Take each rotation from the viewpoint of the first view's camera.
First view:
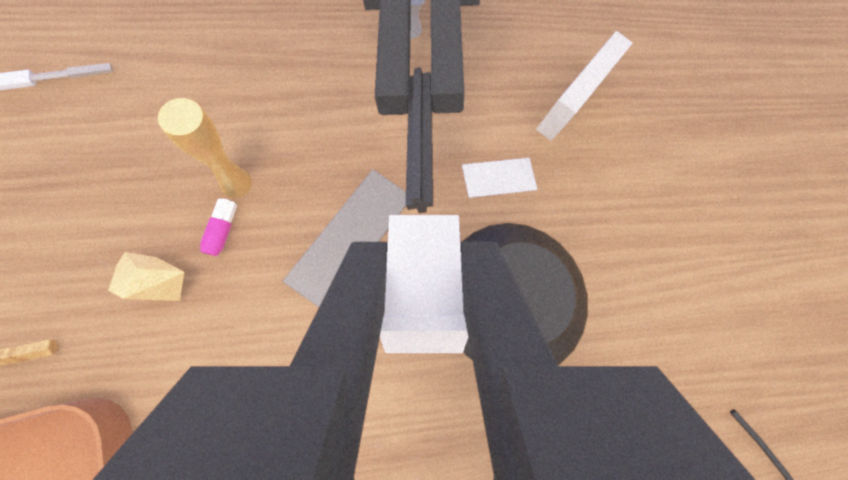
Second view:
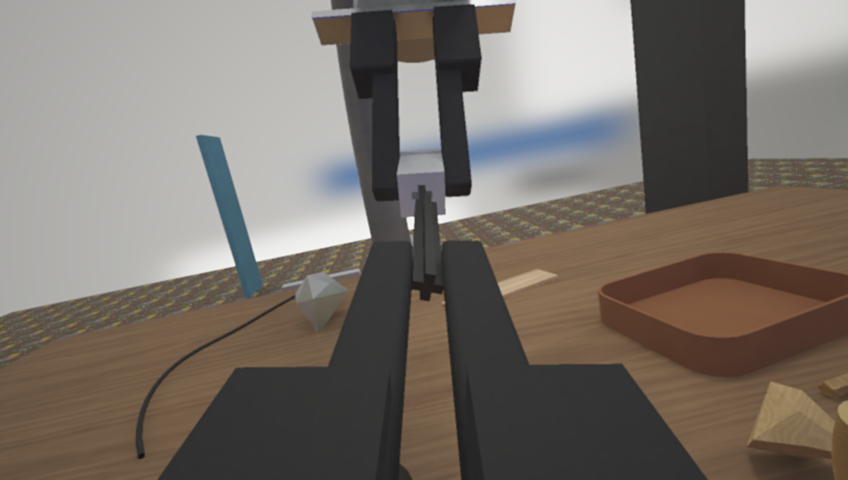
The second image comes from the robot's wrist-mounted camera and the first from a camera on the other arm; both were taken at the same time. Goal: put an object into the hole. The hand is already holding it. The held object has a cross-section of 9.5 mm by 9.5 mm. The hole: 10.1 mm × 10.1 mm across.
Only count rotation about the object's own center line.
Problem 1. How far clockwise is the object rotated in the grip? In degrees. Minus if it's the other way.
-12
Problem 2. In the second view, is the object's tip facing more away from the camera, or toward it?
away
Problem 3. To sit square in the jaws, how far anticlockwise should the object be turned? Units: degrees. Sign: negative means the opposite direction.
-12
